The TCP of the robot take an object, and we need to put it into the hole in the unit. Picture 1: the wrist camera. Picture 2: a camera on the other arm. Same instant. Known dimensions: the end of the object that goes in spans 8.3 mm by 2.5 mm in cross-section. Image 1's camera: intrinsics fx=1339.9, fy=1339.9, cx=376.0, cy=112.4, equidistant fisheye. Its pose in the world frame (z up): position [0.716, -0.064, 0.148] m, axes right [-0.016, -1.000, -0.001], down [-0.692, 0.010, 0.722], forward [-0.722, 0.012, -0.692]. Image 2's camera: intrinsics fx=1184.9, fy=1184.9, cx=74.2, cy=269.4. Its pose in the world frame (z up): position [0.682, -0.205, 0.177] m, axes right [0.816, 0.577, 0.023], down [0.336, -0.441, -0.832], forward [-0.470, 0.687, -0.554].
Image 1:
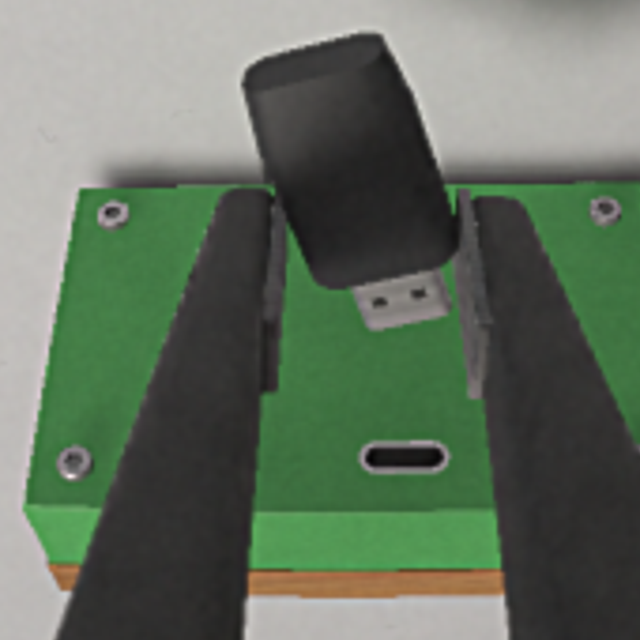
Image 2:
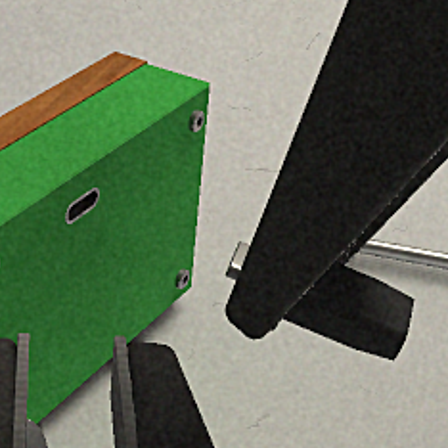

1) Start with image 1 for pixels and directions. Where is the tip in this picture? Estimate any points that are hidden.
(409, 316)
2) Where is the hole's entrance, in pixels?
(404, 457)
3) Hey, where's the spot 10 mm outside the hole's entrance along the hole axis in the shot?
(404, 410)
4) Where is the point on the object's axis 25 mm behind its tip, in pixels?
(323, 90)
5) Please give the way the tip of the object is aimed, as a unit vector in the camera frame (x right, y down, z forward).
[0.29, 0.81, 0.50]
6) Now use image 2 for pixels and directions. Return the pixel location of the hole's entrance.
(82, 205)
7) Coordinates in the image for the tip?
(232, 258)
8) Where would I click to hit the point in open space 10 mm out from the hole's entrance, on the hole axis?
(133, 224)
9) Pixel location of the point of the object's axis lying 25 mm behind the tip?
(385, 321)
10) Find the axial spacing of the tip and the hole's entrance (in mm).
28.4 mm
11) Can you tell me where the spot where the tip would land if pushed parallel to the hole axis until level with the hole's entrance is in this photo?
(81, 201)
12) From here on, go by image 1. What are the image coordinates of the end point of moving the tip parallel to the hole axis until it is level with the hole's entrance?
(408, 465)
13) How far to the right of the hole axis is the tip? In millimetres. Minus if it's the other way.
0.5
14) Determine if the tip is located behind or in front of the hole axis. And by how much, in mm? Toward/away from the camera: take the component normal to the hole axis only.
in front, 1.0 mm
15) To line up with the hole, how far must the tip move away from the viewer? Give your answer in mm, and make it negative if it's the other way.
1.0
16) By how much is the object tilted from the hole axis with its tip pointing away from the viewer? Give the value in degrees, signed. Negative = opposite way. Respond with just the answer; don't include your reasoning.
-14.1
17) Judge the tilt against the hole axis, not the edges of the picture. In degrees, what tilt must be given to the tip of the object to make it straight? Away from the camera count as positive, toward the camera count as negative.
+14.1°
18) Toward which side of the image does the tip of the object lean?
Right
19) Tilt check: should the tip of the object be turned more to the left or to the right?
left
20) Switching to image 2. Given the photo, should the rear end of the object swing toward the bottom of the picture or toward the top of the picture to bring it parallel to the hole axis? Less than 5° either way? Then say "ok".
ok
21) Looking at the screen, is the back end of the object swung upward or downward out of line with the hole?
downward
